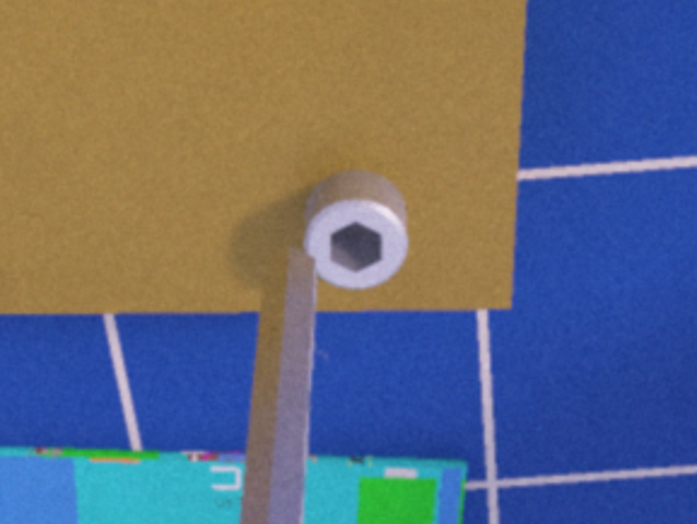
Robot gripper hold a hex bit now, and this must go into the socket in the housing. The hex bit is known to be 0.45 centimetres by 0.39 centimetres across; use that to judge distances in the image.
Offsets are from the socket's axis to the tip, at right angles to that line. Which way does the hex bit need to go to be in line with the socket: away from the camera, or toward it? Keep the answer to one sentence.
It needs to go away from the camera.

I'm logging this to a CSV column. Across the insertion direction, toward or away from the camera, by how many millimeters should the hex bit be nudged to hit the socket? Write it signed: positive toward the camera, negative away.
-7.8

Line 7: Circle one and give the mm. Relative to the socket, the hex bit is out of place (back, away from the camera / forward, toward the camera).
Forward, toward the camera, 7.8 mm

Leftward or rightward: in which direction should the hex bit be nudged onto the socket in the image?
Rightward
